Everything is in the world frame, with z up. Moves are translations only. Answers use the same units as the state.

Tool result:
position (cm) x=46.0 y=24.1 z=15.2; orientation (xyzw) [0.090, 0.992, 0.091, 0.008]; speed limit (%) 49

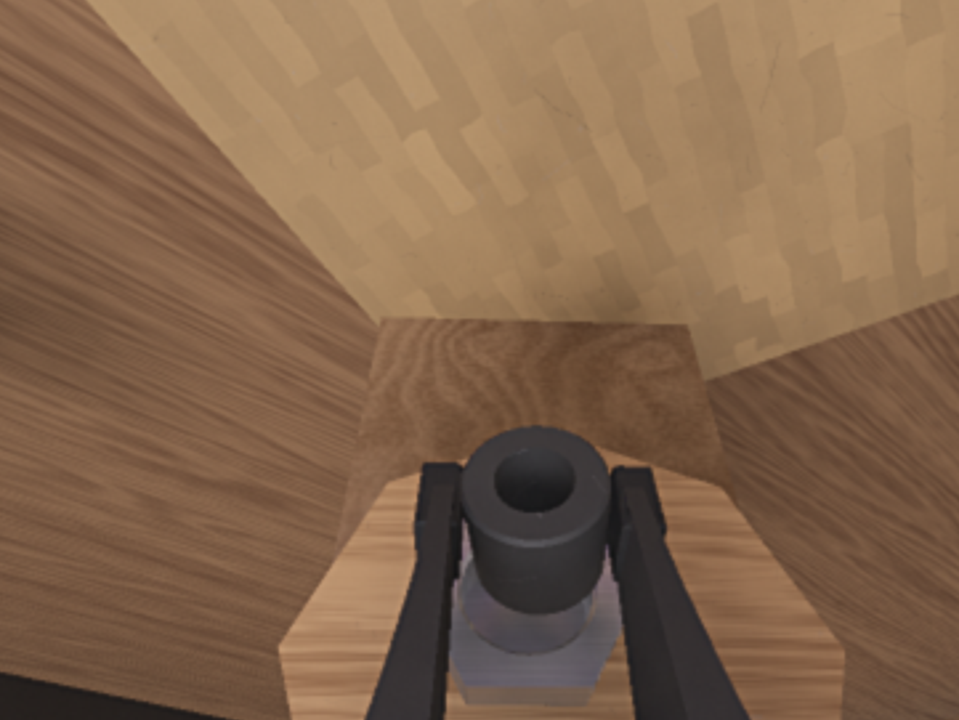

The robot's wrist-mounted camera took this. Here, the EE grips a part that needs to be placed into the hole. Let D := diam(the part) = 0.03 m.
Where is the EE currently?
x=46.0 y=24.1 z=15.2
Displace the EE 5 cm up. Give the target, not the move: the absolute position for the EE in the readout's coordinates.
x=46.0 y=24.1 z=20.2
